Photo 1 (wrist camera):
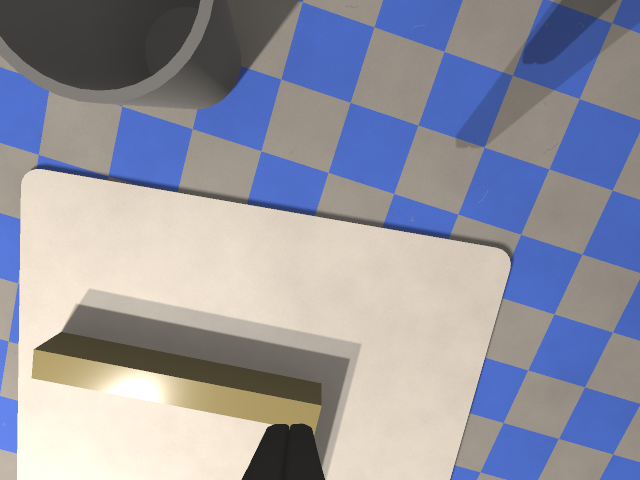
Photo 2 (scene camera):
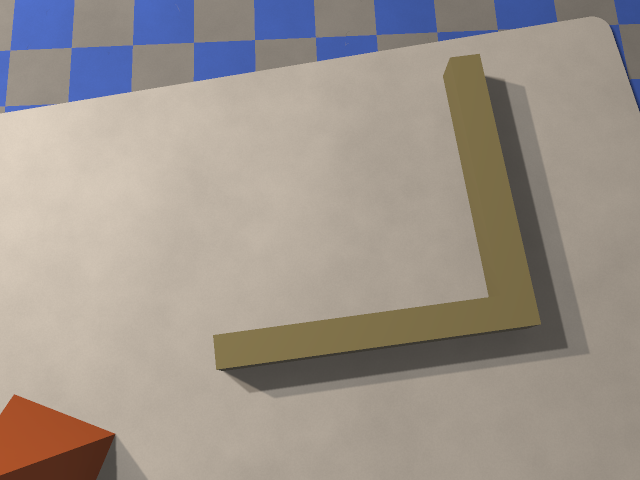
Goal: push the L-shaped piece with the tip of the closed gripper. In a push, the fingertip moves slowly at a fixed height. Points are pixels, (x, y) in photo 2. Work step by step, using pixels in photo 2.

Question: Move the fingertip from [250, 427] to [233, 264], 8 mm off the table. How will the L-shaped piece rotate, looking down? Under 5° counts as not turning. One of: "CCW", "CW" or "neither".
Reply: Center of mass: [426, 257]
Looking along the push, its line passes 102 mm left of the center of mass.
Pushing on the left turns it clockwise.
Answer: CW
